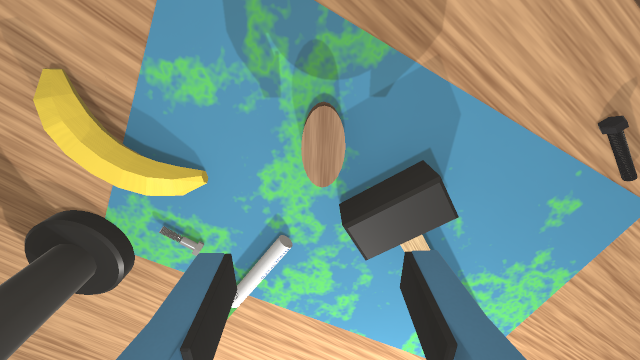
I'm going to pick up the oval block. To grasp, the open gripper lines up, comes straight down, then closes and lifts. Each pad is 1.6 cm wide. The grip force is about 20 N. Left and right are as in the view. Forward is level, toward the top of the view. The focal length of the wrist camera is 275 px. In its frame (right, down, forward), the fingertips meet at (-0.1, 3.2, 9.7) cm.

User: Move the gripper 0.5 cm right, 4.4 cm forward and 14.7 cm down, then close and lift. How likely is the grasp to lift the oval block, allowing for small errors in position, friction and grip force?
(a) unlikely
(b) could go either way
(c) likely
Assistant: a

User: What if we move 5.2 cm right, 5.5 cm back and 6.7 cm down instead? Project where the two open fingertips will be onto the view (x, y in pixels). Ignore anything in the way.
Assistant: (352, 264) and (441, 262)

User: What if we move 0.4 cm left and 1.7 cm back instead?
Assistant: (230, 307) and (386, 305)

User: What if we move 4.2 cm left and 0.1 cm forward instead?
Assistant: (112, 270) and (281, 268)

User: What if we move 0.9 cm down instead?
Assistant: (242, 254) and (395, 252)

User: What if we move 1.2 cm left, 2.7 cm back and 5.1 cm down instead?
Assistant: (243, 244) and (348, 243)

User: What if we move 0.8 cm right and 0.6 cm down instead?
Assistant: (260, 259) and (418, 257)
